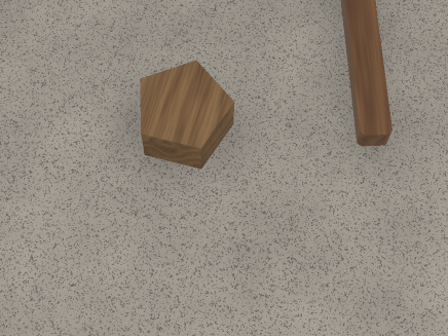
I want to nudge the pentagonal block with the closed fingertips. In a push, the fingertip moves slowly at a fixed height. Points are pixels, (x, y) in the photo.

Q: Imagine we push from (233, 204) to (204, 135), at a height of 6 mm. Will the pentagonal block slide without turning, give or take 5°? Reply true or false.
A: false
